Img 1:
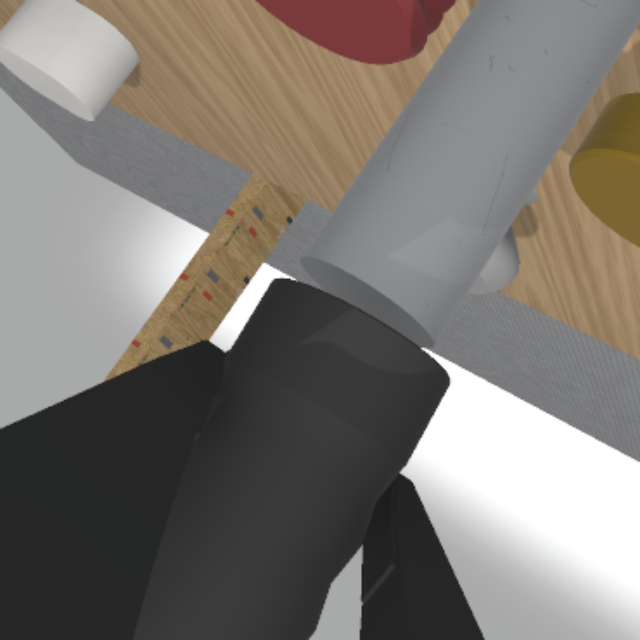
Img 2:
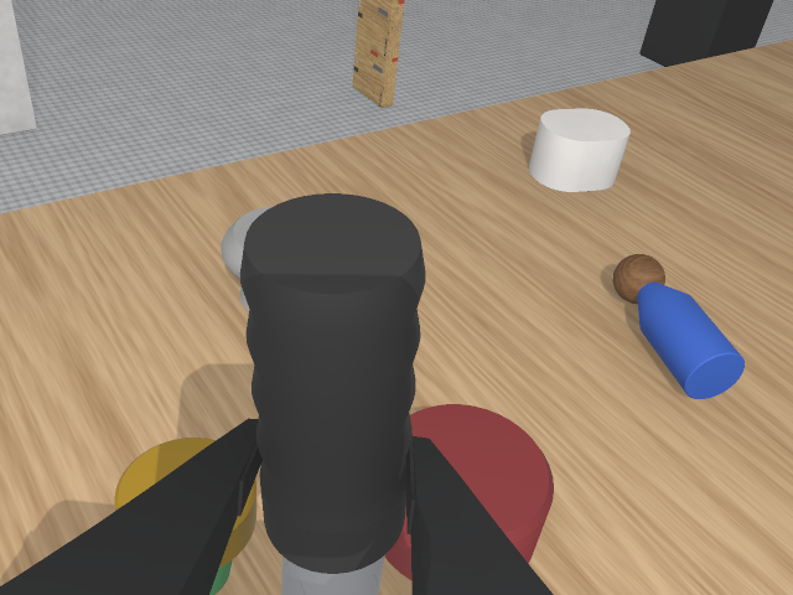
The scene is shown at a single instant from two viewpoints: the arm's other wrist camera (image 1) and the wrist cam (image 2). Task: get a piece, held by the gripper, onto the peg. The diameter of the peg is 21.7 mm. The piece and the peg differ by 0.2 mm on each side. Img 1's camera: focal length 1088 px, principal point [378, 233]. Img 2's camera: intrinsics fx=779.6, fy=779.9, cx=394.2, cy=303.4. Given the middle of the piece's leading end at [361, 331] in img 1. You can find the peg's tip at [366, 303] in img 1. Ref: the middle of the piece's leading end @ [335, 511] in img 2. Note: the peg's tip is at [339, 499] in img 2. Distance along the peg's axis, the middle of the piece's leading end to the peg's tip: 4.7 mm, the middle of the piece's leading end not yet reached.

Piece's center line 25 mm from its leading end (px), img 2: [334, 421]
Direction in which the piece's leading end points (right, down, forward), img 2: [-0.05, 0.77, 0.63]
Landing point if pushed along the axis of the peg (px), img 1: [380, 301]
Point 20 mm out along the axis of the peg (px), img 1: [284, 427]
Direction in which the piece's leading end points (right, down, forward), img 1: [0.49, -0.83, 0.25]

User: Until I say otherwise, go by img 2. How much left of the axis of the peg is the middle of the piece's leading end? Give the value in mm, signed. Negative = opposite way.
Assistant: 0.6

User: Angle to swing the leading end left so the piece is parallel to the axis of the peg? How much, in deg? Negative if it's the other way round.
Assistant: 3

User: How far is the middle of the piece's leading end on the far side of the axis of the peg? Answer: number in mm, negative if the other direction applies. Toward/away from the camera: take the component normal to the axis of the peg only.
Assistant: -6.4

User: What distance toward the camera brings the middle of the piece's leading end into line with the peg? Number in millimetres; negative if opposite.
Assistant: -6.4
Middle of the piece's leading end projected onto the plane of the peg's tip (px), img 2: [333, 526]
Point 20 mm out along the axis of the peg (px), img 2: [345, 431]

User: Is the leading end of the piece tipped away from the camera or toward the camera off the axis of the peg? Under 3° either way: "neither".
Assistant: neither

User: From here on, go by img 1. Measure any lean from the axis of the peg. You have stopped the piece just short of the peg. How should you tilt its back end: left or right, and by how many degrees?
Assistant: Left, 3°

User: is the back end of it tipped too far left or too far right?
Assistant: right
